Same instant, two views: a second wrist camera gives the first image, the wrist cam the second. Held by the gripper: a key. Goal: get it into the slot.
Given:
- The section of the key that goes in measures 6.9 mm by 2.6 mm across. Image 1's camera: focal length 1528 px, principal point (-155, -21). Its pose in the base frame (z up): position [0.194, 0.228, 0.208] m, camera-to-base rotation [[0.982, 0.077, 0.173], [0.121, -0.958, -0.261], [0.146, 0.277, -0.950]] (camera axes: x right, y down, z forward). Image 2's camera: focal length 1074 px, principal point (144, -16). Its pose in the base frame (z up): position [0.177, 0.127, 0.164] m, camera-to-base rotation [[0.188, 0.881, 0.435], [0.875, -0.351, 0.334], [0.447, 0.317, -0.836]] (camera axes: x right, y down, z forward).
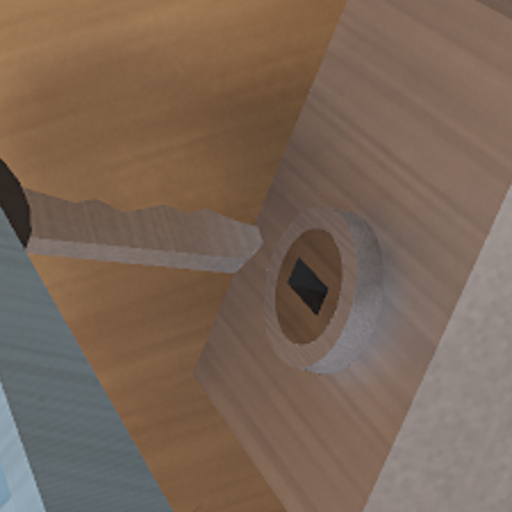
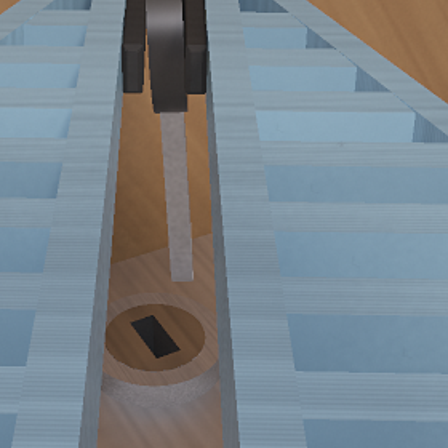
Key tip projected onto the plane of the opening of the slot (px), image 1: (323, 259)
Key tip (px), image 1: (254, 241)
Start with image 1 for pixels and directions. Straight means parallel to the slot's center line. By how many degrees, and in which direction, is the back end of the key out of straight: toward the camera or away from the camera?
3°, toward the camera
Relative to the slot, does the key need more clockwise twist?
No.
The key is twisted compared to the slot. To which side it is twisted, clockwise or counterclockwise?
Clockwise
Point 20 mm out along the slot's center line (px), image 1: (145, 245)
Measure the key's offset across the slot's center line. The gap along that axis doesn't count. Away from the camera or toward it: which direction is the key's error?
Toward the camera.
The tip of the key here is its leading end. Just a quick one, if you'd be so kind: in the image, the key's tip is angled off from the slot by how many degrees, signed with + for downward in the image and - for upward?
-7°
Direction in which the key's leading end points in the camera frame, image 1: [0.95, 0.14, 0.28]
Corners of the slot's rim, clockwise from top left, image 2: (129, 323), (153, 315), (180, 350), (156, 359)
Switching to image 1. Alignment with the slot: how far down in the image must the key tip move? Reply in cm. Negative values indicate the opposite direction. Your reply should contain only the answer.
0.32
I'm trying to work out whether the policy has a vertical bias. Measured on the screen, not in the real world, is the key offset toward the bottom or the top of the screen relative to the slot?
Top
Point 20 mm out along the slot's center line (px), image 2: (152, 202)
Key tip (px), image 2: (182, 275)
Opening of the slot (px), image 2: (154, 336)
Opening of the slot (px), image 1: (308, 286)
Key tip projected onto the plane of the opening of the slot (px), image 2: (182, 330)
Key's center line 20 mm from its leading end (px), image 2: (175, 147)
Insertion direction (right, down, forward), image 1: [0.94, 0.26, 0.22]
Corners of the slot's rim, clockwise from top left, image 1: (298, 256), (329, 288), (317, 316), (287, 283)
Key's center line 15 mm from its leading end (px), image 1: (130, 229)
